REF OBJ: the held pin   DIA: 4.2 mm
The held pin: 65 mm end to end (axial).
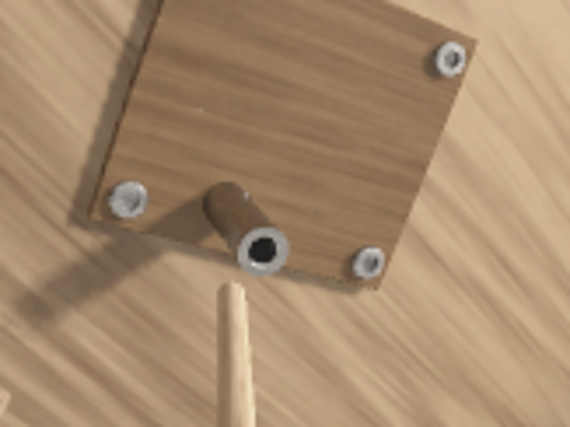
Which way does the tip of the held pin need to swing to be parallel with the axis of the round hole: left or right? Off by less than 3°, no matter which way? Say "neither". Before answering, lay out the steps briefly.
Tip at (230, 295)
30 mm back along its center line: (235, 396)
If it were straight, that would be at (298, 399)
The difference has a component of 61.5 px left
At about 8.31 px/mm, that's 61.5 / 8.31 = 7.4 mm
Its rear end leans asin(7.4 / 30) = 14° that way, so its tip points right
=> left

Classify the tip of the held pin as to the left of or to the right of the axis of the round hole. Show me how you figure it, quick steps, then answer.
Tip at (230, 295), round hole at (263, 252)
Gap along the axis ≈ 4.6 mm
Pushed straight in, it lands at (223, 282)
Its miss has a component of 41.5 px left
Scale that way ≈ 6.32 px/mm
Offset = 41.5 / 6.32 = 6.6 mm
=> left

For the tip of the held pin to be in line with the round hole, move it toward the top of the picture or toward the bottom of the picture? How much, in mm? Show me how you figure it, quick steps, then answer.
Tip at (230, 295), round hole at (263, 252)
Gap along the axis ≈ 4.6 mm
Pushed straight in, it lands at (223, 282)
Its miss has a component of 25.3 px toward the bottom of the picture
Scale that way ≈ 5.96 px/mm
Offset = 25.3 / 5.96 = 4.2 mm
=> 4.2 mm up

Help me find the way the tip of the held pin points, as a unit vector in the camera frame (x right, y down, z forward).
[-0.08, -0.28, 0.96]
